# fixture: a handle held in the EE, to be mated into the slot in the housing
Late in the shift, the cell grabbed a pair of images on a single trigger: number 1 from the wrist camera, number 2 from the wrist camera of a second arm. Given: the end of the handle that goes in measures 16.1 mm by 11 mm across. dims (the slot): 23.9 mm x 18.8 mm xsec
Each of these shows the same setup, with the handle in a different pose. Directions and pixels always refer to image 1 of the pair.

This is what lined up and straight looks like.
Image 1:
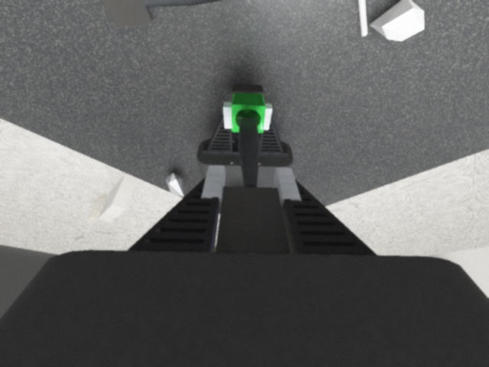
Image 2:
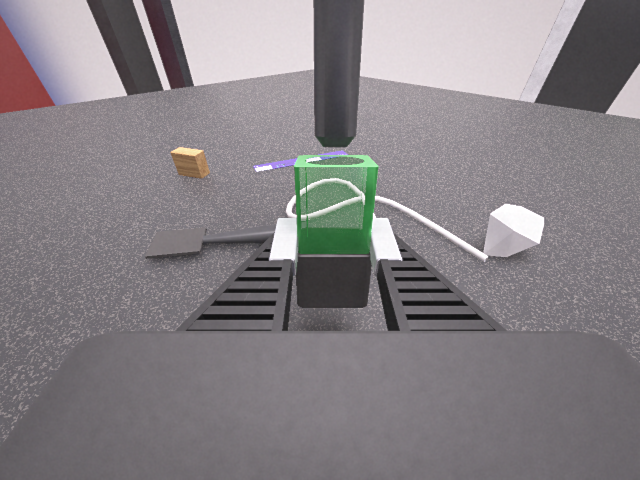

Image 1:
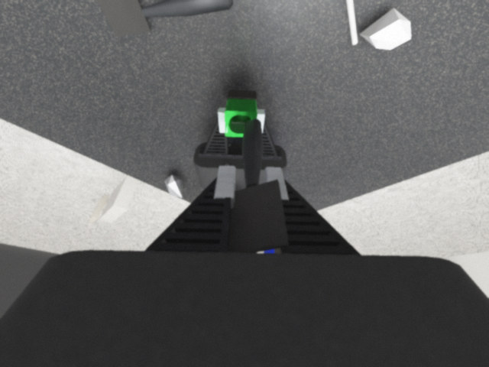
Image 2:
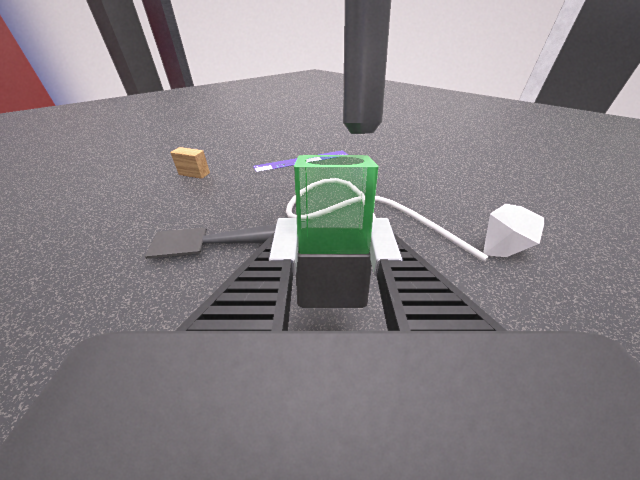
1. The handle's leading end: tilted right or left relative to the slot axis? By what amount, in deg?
right, 1°
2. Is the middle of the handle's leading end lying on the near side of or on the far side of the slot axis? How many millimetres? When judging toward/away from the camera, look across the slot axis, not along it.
near side, 5 mm
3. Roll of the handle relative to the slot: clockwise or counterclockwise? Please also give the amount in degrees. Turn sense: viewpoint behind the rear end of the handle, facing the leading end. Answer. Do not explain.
counterclockwise, 24°
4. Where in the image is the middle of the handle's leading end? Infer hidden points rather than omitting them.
[252, 123]
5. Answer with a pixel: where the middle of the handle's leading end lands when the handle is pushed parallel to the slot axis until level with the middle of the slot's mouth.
[252, 119]
